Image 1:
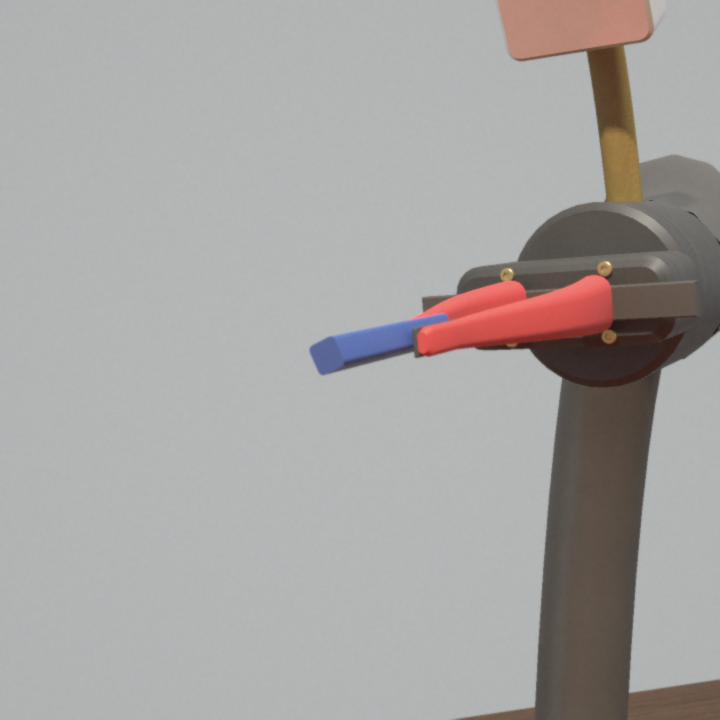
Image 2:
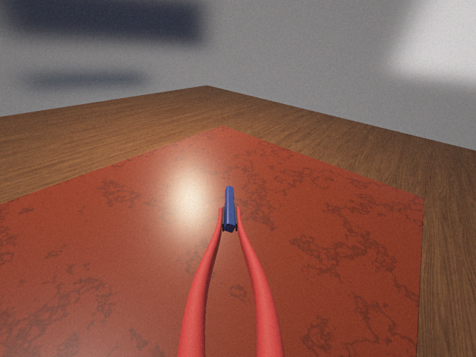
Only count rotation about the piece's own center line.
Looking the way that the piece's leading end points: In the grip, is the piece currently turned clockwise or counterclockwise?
clockwise
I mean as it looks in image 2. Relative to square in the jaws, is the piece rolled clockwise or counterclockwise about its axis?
clockwise
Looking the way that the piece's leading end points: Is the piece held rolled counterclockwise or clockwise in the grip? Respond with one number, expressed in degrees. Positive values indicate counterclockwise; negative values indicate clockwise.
-22
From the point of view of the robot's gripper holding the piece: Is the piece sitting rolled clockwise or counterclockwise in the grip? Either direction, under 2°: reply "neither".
clockwise
